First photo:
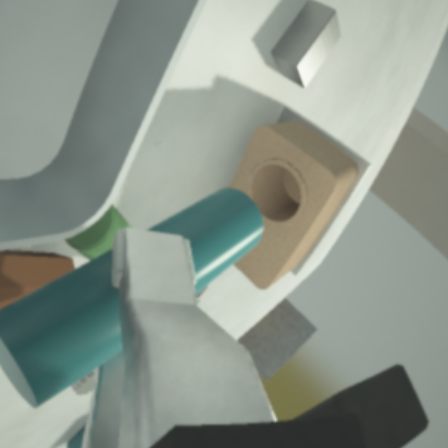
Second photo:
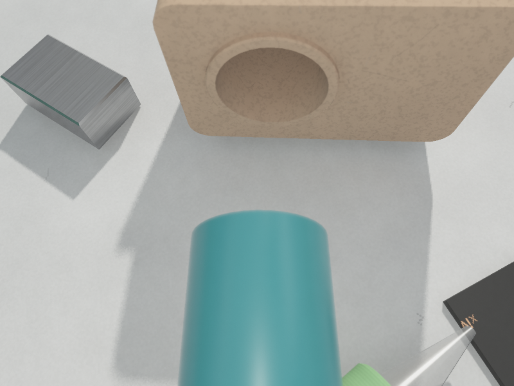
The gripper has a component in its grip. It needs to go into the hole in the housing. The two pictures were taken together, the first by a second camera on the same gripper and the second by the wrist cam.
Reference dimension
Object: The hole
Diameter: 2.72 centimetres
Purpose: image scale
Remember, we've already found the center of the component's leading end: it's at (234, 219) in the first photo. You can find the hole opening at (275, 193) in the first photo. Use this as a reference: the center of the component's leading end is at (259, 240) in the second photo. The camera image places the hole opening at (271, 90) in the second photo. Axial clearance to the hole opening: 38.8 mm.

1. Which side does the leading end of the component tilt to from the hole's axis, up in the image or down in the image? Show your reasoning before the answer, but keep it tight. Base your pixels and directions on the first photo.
Leading end at (234, 219)
50 mm back along its center line: (141, 281)
If it were straight, that would be at (133, 264)
The difference has a component of 19.4 px down in the image
At about 3.36 px/mm, that's 19.4 / 3.36 = 5.8 mm
Its back end leans asin(5.8 / 50) = 7° that way, so its leading end points up in the image
Answer: Up
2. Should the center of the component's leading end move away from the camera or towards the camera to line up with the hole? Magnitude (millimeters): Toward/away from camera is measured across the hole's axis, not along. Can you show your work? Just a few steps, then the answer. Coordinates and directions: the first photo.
The first photo: leading end at (234, 219), hole at (275, 193)
The second photo: leading end at (259, 240), hole at (271, 90)
Let g be the gap along the axis, d the offset away from the first photo's camera, and s the offset downward in the first photo
s ≈ 2.9 mm
In the first photo it looks 18.6 mm out along the axis: 0.54 g + 0.84 d - 0.01 s = 18.6
In the second photo it looks 27.8 mm out along the axis: 0.78 g + 0.31 d - 0.55 s = 27.8
Solving: g = 38.8 mm, d = -2.8 mm
Answer: Away, 2.8 mm
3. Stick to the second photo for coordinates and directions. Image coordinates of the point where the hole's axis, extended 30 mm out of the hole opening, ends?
(265, 205)
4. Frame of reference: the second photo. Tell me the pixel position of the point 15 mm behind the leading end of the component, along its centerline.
(259, 321)
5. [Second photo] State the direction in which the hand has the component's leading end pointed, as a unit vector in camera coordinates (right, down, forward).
[0.00, -0.87, 0.49]
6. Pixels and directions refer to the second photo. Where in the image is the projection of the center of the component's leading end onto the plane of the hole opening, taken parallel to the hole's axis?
(268, 79)
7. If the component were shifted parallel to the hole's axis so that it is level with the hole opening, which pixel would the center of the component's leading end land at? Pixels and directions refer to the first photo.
(282, 197)
